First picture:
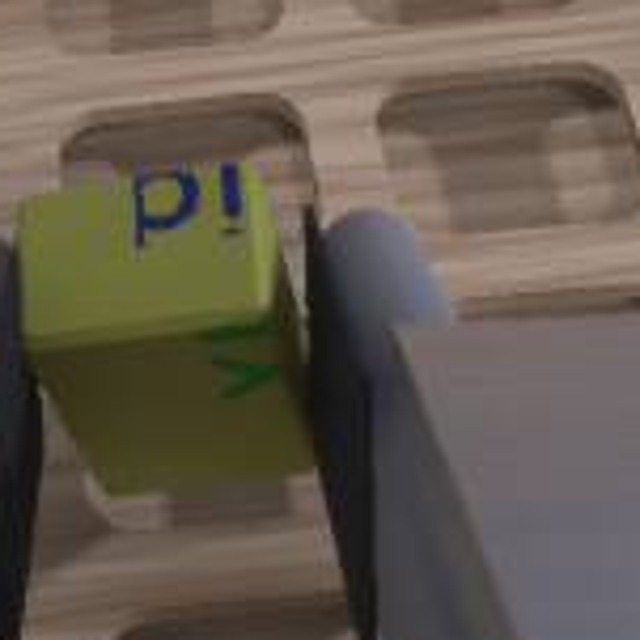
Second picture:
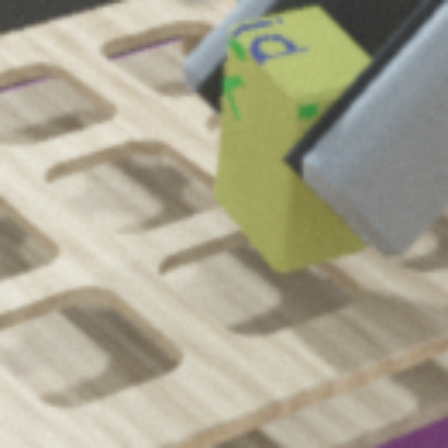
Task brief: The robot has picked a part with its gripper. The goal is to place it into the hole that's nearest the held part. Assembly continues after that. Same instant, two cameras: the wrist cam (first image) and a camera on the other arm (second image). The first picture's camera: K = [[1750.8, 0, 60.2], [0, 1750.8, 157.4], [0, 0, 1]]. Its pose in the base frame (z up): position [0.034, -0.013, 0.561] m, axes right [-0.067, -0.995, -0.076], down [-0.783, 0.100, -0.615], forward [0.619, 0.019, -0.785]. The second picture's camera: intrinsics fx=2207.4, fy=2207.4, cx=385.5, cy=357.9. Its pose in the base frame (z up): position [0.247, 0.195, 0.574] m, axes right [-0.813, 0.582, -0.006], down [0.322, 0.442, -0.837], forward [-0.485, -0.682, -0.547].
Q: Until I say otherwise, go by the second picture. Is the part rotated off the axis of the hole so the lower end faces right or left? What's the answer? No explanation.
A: left
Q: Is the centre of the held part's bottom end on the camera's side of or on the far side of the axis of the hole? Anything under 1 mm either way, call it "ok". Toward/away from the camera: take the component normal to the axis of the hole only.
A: ok
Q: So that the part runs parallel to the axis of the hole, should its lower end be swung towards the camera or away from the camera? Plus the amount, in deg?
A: towards, 7 degrees
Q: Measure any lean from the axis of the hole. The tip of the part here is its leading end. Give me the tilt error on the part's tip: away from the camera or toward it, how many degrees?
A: Away from the camera, 7°
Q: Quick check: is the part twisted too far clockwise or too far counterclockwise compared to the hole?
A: clockwise
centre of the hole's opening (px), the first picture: x=220, y=418
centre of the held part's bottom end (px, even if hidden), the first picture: x=205, y=415
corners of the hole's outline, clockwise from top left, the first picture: x=72, y=336, x=342, y=310, x=381, y=507, x=89, y=535
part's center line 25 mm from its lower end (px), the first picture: x=144, y=268
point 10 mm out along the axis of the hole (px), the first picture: x=220, y=361
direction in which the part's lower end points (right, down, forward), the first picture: [0.25, 0.56, 0.79]
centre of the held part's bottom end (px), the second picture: x=288, y=226
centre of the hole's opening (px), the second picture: x=258, y=278
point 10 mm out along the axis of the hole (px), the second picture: x=256, y=214
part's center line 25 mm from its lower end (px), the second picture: x=308, y=68
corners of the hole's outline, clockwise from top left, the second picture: x=144, y=262, x=270, y=218, x=375, y=295, x=245, y=344
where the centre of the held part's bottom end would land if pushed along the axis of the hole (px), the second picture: x=289, y=275
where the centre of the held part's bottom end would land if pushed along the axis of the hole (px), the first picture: x=206, y=458
